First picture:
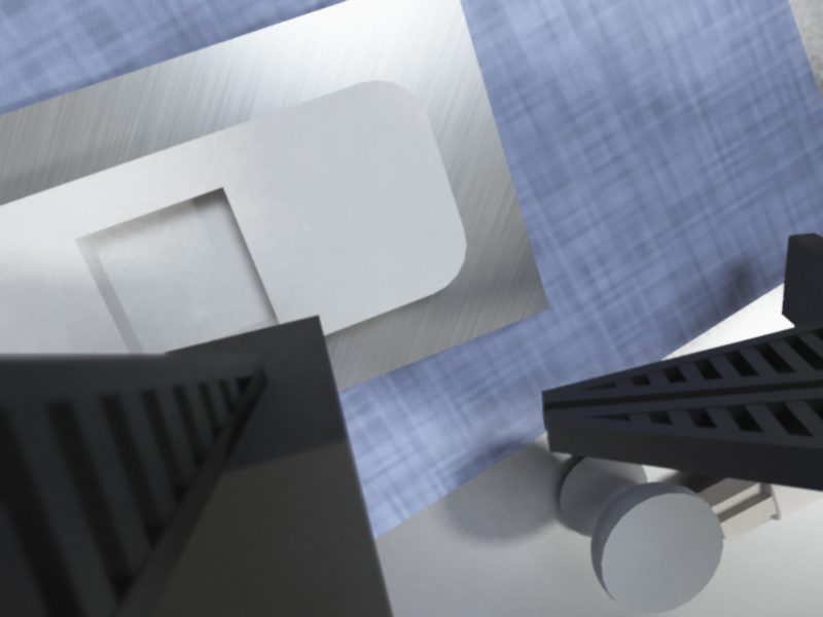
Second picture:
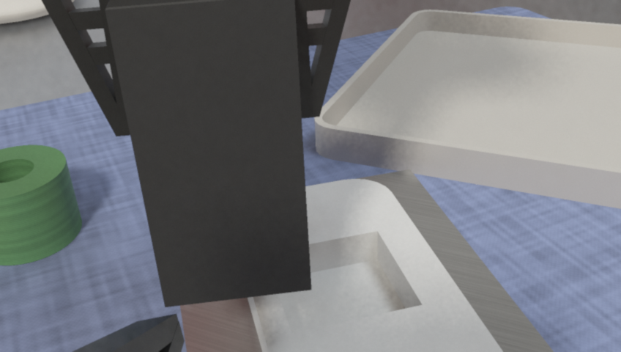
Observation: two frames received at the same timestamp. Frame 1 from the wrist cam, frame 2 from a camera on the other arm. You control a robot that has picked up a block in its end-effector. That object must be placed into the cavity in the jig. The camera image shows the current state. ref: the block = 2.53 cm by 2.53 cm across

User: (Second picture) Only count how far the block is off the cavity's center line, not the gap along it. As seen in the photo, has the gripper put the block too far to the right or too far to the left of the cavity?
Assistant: It has put it too far to the left.
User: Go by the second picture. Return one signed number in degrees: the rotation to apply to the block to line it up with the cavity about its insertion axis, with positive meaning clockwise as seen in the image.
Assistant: -7
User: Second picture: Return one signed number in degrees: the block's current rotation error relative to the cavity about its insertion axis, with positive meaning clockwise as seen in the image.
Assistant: 7
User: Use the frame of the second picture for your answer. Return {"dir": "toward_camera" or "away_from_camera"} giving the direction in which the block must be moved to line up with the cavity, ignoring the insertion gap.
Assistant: {"dir": "away_from_camera"}
